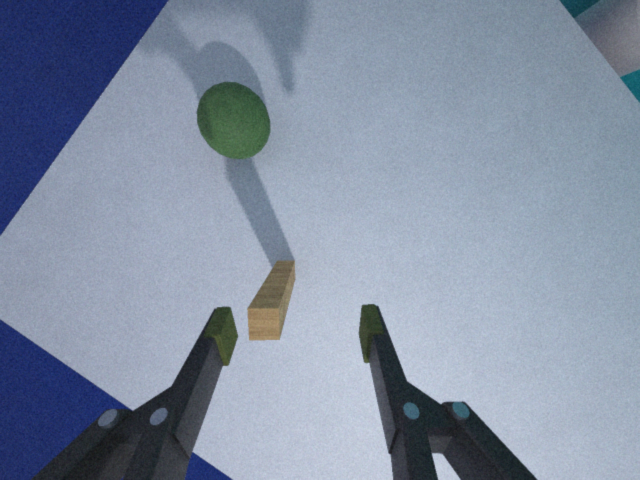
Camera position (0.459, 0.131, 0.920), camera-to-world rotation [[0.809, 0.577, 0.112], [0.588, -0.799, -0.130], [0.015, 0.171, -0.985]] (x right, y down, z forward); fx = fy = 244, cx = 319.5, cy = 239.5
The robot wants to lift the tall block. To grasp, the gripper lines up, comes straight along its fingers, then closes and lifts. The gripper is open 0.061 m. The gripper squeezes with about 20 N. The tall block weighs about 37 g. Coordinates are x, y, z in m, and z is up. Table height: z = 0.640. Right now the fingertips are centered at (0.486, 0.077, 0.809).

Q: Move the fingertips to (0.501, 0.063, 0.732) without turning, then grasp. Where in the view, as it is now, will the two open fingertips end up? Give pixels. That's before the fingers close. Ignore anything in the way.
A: (271, 297) and (346, 295)

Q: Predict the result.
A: A finger hits the tall block on the way in.

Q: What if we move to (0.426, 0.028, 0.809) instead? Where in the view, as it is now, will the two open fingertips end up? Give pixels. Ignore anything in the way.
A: (74, 330) and (201, 327)

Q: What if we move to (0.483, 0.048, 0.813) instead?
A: (193, 367) and (319, 365)
